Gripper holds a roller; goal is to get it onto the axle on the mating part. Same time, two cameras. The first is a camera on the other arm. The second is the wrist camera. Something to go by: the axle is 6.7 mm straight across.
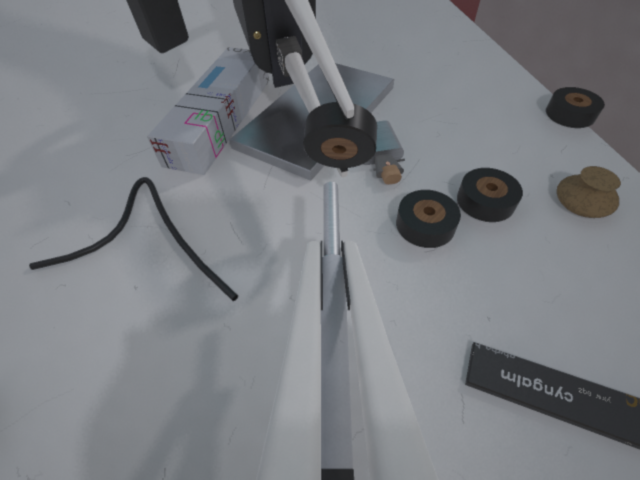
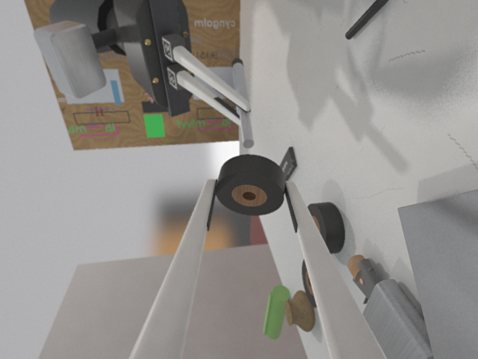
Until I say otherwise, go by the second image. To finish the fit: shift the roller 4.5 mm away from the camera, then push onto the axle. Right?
Not yet. That move goes the wrong way. Tilt the roller's rear end 12 degrees right and 4 degrees toward the camera, pivoting on its leading end. Shift the roller 4.5 mm toward the camera. Then slide it straight on.
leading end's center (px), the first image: (339, 149)
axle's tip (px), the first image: (330, 186)
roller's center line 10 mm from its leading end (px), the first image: (340, 132)
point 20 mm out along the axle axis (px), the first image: (330, 154)
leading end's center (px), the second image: (252, 176)
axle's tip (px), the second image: (248, 143)
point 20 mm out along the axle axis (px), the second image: (251, 166)
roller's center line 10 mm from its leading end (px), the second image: (250, 191)
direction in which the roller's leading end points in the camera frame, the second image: [0.15, -0.75, 0.64]
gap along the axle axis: 23.7 mm
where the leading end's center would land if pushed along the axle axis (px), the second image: (248, 149)
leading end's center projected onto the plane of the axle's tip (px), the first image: (340, 186)
